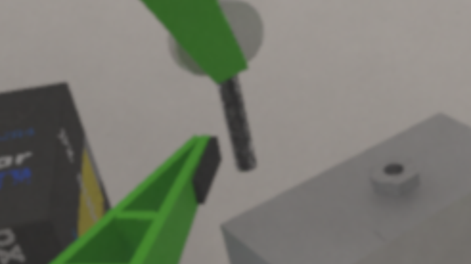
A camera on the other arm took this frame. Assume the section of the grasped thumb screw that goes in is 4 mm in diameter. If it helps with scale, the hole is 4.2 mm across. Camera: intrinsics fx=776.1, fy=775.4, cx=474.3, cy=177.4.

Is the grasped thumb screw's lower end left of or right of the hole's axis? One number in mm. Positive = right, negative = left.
-26.8
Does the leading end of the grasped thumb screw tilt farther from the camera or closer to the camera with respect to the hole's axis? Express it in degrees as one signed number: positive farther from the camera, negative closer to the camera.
-4
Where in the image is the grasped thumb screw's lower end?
(246, 167)
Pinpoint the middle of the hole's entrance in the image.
(393, 169)
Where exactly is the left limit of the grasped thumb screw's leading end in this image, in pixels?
(235, 169)
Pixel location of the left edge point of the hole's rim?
(382, 171)
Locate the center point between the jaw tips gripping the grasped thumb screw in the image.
(225, 55)
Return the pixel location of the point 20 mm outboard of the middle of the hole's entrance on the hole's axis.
(385, 76)
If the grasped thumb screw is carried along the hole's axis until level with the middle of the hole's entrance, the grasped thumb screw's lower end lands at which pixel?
(251, 188)
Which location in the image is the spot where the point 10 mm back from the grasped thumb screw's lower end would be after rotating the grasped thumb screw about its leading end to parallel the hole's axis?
(236, 120)
